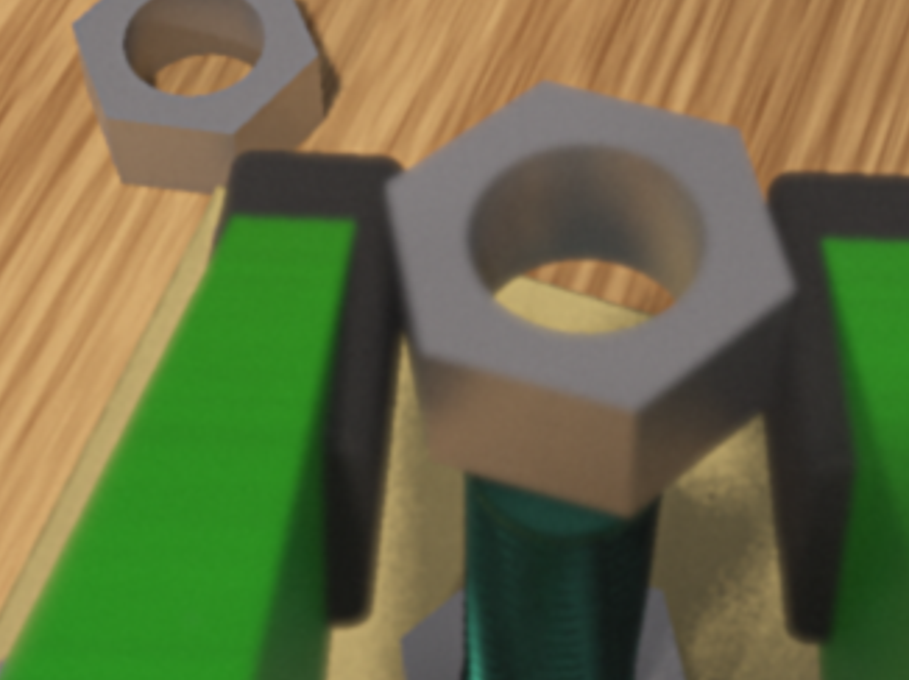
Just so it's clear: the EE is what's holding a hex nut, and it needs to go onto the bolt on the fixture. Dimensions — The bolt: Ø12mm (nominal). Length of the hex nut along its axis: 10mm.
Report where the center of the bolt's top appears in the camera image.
(566, 446)
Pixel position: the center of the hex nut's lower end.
(584, 349)
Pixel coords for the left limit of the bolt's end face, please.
(466, 438)
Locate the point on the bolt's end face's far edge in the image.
(573, 359)
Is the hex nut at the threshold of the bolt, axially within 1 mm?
no
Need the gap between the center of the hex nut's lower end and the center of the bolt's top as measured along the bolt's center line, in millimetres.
6
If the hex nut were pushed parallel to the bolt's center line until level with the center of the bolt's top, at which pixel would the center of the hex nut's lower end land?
(579, 405)
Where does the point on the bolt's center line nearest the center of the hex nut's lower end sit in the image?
(570, 391)
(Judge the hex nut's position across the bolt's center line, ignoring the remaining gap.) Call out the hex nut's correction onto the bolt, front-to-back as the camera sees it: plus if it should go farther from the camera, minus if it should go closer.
-3 mm
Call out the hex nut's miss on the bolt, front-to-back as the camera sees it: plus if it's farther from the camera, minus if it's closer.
+3 mm
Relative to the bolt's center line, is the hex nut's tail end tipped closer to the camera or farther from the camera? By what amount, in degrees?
5° farther
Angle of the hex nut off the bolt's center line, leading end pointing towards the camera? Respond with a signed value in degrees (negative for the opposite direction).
5
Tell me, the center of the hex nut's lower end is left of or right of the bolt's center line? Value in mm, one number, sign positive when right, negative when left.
1
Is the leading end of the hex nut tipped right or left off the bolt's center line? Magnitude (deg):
2° right
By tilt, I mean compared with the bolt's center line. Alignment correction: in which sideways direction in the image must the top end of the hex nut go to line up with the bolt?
Right
